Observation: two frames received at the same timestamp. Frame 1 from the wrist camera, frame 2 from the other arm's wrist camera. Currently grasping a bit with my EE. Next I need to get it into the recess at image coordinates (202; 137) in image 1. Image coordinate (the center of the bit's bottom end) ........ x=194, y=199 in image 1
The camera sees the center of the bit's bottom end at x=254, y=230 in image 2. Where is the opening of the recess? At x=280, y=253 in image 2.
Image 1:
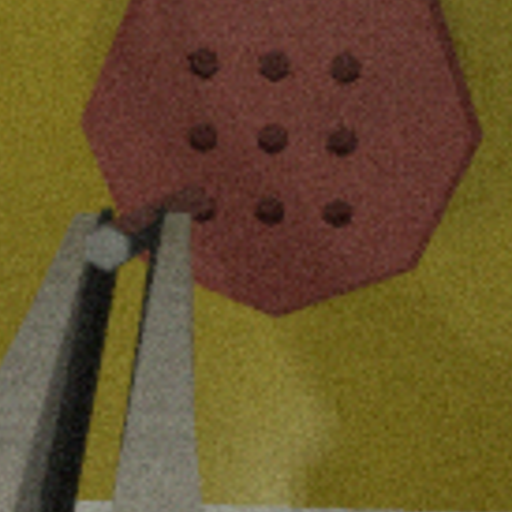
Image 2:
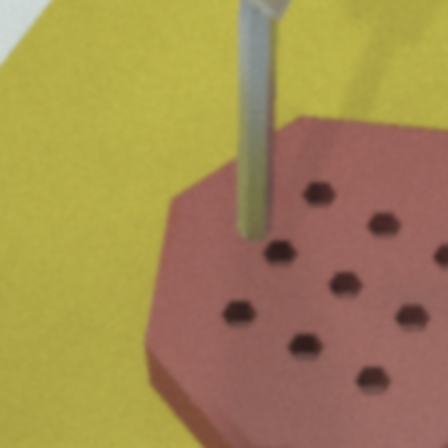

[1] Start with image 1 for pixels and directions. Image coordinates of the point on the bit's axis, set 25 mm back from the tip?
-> x=161, y=218
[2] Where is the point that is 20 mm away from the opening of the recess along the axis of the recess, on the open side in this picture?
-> x=191, y=176
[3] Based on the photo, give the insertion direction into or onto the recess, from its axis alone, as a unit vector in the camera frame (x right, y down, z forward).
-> [0.00, -0.32, 0.95]
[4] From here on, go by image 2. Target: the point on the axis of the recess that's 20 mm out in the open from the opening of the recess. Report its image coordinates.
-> x=276, y=160
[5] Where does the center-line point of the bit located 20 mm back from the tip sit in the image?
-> x=257, y=102
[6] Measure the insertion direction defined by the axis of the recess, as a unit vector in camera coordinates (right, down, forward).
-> [0.02, 0.55, 0.83]
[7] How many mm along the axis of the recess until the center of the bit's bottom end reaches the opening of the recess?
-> 12 mm
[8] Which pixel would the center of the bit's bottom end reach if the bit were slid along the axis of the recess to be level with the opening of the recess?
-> x=257, y=284
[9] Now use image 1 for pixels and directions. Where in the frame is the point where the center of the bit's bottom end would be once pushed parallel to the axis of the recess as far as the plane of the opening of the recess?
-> x=200, y=174
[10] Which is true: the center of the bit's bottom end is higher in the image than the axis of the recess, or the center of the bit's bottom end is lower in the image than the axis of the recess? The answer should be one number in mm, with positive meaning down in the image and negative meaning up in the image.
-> +5
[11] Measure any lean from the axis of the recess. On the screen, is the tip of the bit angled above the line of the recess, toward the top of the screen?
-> No
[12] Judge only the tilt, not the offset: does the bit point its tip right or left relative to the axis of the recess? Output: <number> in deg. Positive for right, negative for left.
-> +4
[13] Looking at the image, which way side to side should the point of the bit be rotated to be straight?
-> Left
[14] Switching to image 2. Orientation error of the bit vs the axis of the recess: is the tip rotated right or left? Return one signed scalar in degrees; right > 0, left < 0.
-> -3
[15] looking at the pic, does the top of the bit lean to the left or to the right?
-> right
